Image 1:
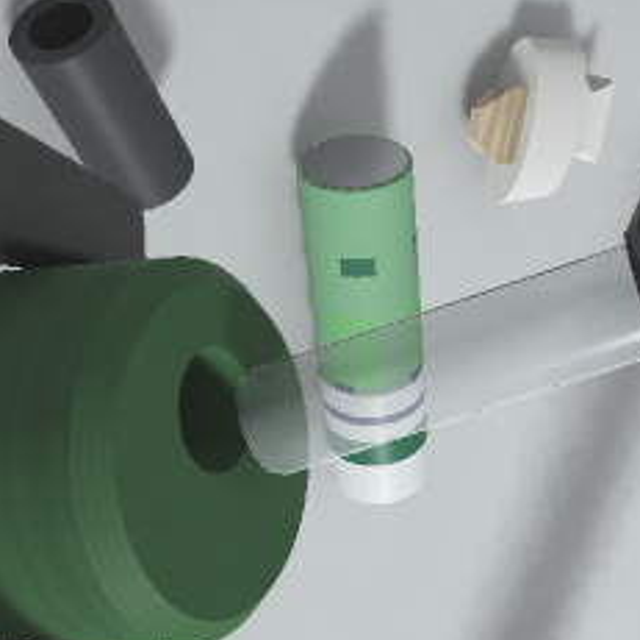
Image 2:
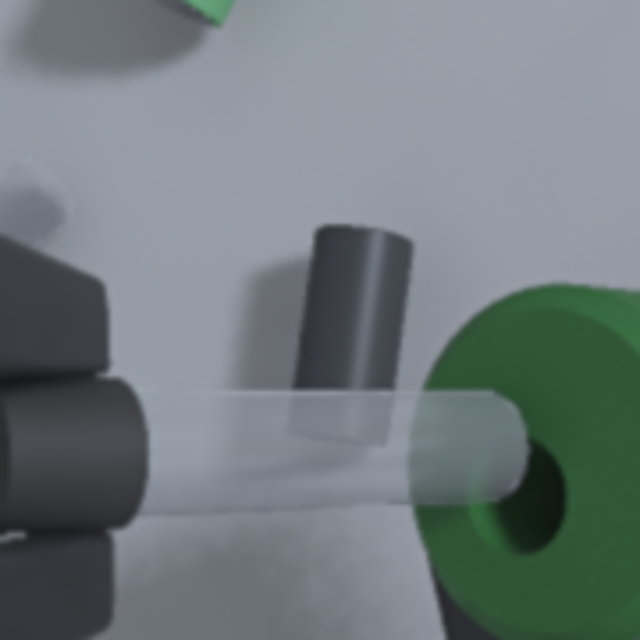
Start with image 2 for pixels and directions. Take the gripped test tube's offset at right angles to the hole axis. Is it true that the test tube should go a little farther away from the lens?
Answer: No

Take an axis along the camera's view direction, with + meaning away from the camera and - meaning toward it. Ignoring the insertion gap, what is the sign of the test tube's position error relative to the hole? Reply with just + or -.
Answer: +

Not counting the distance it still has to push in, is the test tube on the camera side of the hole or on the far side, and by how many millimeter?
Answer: On the far side, 1 mm.

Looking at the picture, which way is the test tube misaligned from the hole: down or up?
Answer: Up

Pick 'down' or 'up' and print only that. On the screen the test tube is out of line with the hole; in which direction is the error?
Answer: up

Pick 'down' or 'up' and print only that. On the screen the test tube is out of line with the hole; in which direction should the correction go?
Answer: down

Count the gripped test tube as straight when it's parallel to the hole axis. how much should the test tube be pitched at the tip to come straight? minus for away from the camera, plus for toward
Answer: -18°

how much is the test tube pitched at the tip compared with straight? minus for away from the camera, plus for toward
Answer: +18°

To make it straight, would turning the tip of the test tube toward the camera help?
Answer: No

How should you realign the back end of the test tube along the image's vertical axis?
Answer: Tilt it down

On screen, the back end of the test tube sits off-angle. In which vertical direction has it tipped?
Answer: Up
